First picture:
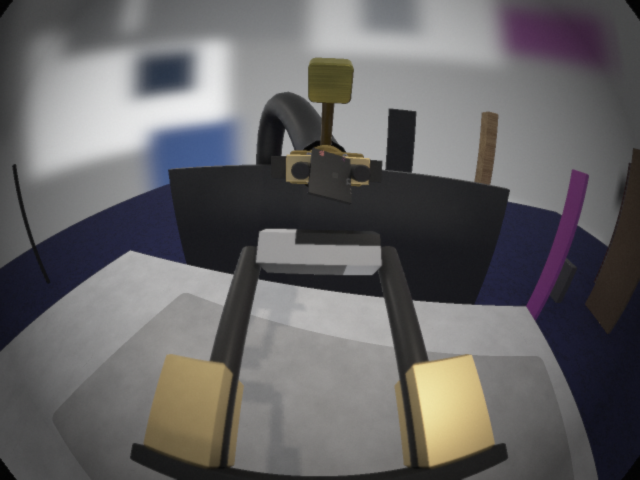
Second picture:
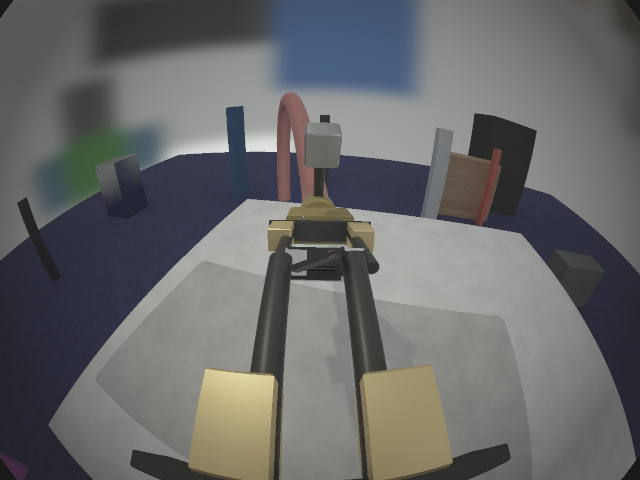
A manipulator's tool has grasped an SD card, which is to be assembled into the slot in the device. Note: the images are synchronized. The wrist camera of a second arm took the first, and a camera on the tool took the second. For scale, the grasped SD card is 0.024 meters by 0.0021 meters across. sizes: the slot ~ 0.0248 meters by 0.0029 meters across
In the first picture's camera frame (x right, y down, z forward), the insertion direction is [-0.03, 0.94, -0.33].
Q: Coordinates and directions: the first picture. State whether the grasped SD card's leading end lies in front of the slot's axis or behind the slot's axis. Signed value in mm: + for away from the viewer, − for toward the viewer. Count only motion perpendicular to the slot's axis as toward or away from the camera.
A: -0.1
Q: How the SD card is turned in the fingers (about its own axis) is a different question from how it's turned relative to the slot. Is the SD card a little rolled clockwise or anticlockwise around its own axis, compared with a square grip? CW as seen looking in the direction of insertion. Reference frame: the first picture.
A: Anticlockwise
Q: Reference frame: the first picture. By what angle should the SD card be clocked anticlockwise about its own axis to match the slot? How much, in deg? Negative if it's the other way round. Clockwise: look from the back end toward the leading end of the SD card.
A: -21
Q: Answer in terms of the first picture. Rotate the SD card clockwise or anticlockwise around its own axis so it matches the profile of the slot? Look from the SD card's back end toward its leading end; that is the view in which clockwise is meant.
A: Clockwise
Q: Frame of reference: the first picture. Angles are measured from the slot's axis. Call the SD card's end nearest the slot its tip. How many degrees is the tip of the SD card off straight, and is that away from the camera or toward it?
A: 5°, toward the camera
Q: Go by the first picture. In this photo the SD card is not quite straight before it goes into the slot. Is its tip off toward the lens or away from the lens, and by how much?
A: Toward the lens, 5°
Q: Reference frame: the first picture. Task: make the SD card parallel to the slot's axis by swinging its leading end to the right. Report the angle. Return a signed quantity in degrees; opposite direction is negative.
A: 1
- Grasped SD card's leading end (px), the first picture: (329, 198)
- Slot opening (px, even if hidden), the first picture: (328, 239)
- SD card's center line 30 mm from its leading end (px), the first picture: (331, 156)
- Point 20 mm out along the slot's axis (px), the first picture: (329, 202)
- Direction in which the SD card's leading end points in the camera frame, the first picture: [-0.06, 0.91, -0.41]
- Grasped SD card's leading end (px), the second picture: (318, 263)
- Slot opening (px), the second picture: (318, 268)
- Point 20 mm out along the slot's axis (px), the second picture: (318, 264)
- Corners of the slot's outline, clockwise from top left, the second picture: (298, 265), (338, 266), (338, 271), (298, 270)
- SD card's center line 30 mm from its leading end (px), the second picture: (316, 259)
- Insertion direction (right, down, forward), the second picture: [-0.01, 0.25, 0.97]
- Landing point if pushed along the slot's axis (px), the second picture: (318, 268)
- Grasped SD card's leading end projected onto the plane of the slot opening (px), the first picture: (329, 239)
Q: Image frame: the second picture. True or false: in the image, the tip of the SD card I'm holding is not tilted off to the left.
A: True
